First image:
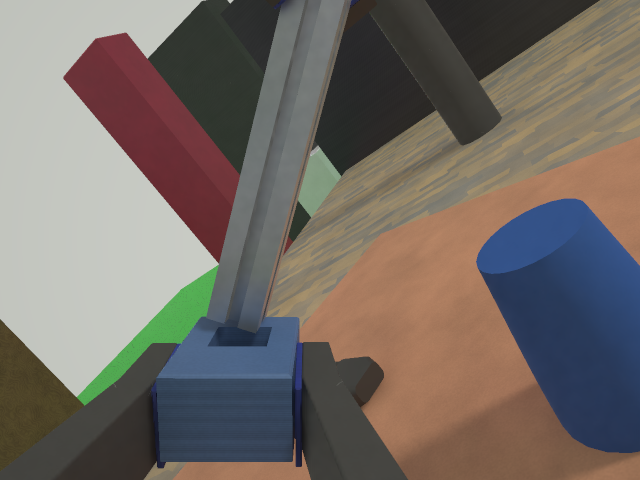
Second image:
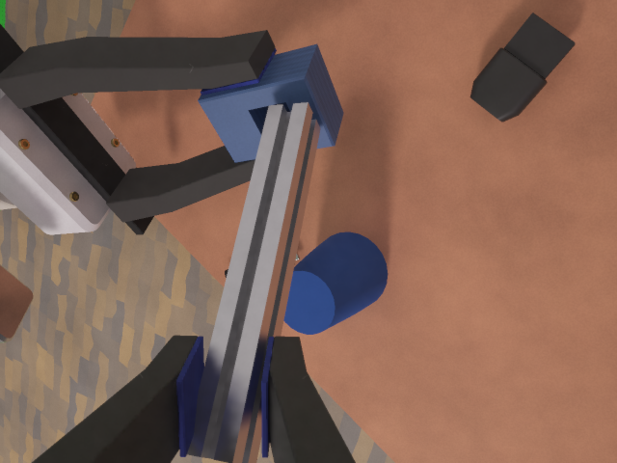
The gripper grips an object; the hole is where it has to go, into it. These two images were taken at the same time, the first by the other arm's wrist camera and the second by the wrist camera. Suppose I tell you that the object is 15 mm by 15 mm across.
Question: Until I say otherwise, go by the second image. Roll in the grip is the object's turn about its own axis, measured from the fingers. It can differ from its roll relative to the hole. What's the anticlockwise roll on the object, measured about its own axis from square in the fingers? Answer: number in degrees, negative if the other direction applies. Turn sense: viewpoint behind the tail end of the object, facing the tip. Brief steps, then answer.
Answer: Across its tip, its midline runs from (276, 118) to (314, 115)
Square in the fingers, that would run from (275, 114) to (315, 120)
So it's rolled about 19° anticlockwise
Answer: +19
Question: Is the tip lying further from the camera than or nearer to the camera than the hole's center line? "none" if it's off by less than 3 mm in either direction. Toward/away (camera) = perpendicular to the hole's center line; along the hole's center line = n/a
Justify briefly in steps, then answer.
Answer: The second image: tip at (295, 117), hole at (275, 123)
The first image: tip at (237, 316), hole at (241, 336)
Let g be the gap along the axis, d the offset away from the second image's camera, and s the offset to the right in the second image
s ≈ 6.1 mm
In the second image it looks -4.9 mm out along the axis: 0.65 g + 0.76 d - 0.02 s = -4.9
In the first image it looks 5.8 mm out along the axis: 0.94 g - 0.25 d + 0.22 s = 5.8
Solving: g = 2.5 mm, d = -8.4 mm
Answer: nearer
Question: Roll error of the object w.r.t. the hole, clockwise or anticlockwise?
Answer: clockwise
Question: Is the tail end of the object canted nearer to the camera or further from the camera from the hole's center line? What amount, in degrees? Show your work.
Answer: Tip at (295, 117)
50 mm back along its center line: (268, 241)
If it were straight, that would be at (258, 217)
The difference has a component of 24.4 px further from the camera
At about 1.96 px/mm, that's 24.4 / 1.96 = 12.4 mm
Its tail end leans asin(12.4 / 50) = 14° that way, so its tip points nearer to the camera
Answer: 14° further
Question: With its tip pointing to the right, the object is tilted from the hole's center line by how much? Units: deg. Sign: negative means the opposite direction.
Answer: -7
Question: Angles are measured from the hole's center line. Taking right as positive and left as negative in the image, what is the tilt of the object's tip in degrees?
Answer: -7°
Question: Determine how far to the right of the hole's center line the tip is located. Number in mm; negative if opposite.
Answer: +6.1
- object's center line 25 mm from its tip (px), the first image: (257, 238)
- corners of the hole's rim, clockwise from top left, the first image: (218, 327), (272, 327), (266, 346), (207, 346)
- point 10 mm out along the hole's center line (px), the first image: (240, 301)
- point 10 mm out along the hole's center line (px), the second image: (268, 140)
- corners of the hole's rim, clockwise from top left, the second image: (248, 110), (285, 102), (301, 136), (265, 142)
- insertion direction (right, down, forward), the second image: [0.20, -0.75, 0.63]
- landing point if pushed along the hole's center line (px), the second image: (296, 113)
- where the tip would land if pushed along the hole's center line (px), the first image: (237, 324)
